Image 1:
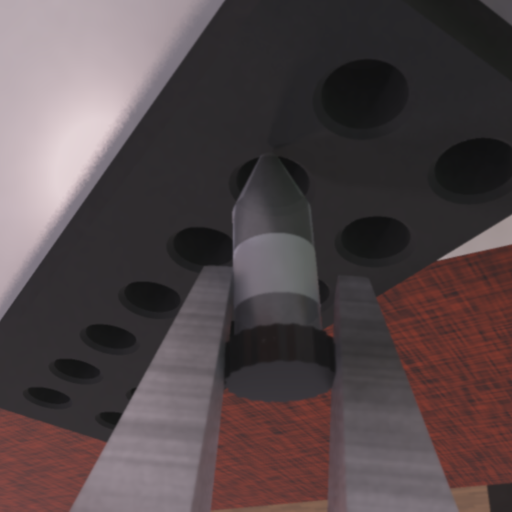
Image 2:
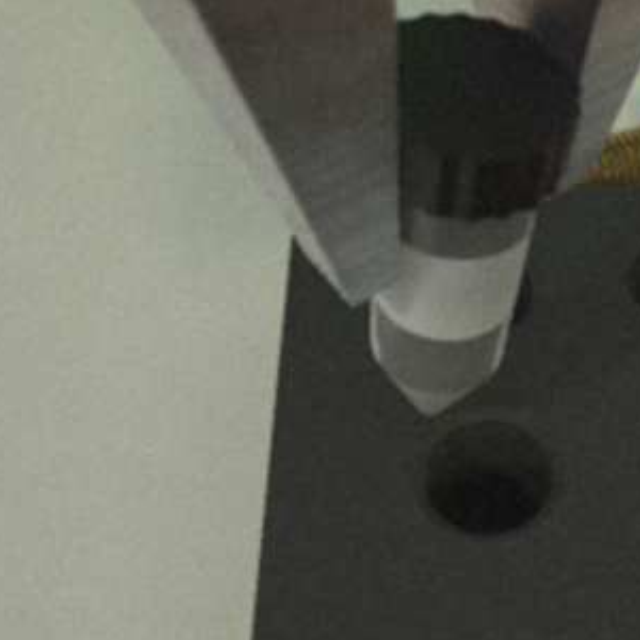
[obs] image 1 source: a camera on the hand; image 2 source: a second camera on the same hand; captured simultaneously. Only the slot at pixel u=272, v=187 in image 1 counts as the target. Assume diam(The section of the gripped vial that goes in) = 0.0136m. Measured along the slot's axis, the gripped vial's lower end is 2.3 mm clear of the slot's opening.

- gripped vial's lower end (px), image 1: [268, 158]
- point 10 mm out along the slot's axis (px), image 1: [268, 225]
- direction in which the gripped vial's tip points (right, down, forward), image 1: [-0.02, -0.84, 0.54]
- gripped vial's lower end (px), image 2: [430, 402]
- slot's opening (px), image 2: [488, 469]
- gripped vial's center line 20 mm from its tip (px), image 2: [444, 290]
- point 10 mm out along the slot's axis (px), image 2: [485, 422]
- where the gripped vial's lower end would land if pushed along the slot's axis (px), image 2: [432, 413]
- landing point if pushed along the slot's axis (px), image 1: [269, 150]

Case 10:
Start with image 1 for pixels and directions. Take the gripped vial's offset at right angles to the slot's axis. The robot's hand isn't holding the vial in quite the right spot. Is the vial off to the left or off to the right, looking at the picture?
It's off to the left.

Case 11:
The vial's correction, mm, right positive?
1.3 mm

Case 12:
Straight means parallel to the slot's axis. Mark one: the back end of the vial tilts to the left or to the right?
right

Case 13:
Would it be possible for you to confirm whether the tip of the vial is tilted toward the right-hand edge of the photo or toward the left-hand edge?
It is tilted toward the left-hand edge.

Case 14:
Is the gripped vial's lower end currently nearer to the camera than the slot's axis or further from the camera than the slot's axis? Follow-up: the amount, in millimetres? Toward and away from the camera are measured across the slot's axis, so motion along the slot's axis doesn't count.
10.0 mm nearer

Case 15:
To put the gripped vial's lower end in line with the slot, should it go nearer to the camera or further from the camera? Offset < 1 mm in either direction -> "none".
further

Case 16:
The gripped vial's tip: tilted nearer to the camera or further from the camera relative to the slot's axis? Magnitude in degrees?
5.0° nearer

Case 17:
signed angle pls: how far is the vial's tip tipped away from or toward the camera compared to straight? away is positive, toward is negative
-5.0°
